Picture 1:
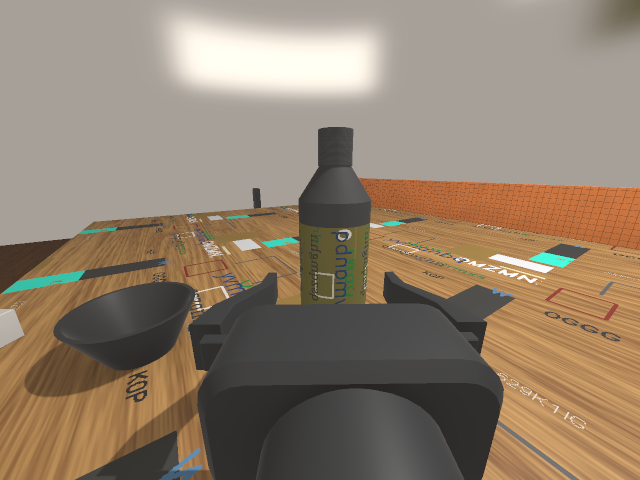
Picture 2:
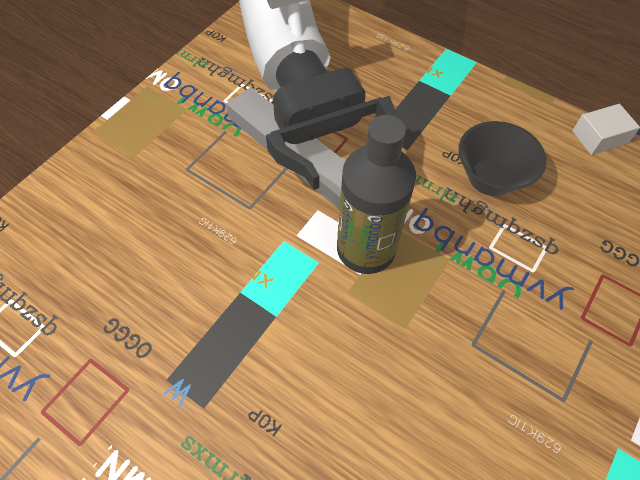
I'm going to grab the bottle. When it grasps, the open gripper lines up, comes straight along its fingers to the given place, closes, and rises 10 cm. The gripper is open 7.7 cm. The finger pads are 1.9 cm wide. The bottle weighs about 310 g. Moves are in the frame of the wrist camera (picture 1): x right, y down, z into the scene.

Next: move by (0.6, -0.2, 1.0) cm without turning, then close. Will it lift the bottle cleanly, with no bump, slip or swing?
No.

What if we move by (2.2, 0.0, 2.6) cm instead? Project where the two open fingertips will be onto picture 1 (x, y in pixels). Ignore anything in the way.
(309, 278) and (401, 278)

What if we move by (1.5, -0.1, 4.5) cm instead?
(303, 274) and (387, 273)

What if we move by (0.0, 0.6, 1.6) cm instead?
(280, 288) and (378, 287)

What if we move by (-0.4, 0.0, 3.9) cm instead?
(280, 276) and (367, 275)
